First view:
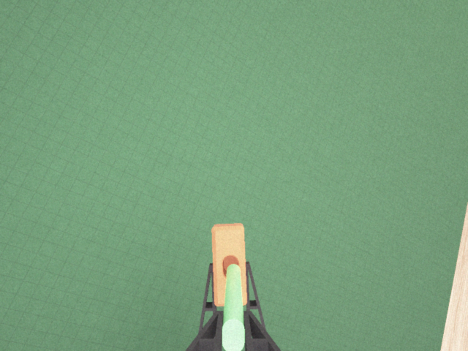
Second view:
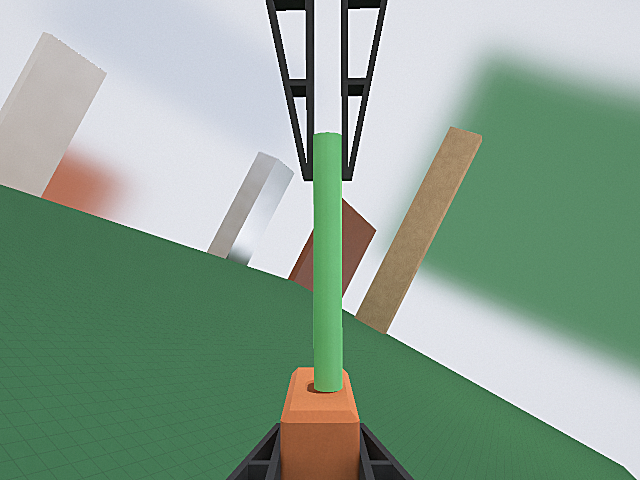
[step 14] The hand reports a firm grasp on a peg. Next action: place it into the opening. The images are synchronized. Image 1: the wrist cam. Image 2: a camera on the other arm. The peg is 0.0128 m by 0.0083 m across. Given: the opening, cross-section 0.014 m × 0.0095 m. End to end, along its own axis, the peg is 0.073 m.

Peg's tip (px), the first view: [233, 274]
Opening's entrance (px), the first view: [230, 267]
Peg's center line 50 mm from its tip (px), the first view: [233, 309]
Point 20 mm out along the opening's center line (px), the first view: [230, 275]
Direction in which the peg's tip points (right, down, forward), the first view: [0.00, 0.00, 1.00]
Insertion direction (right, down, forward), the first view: [0.00, 0.06, 1.00]
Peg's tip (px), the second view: [328, 384]
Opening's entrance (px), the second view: [322, 385]
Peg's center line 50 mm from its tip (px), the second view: [327, 215]
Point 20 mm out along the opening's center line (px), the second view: [322, 319]
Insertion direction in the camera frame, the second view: [0.00, 1.00, -0.05]
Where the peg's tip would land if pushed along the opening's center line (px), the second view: [328, 389]
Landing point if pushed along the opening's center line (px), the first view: [233, 273]
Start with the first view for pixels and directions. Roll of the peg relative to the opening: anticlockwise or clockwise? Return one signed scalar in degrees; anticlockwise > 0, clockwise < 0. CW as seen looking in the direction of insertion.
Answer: -3
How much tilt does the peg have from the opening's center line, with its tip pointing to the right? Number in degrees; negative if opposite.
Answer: 0
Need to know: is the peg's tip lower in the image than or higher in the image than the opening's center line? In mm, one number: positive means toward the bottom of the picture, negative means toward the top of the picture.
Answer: 4
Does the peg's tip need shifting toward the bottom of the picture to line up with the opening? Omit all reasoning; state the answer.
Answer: No
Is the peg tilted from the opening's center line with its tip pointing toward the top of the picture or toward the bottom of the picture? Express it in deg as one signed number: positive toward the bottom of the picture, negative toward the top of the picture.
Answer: -3
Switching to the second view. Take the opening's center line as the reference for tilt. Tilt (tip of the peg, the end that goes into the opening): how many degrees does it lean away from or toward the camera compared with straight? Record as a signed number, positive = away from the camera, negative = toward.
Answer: 3°
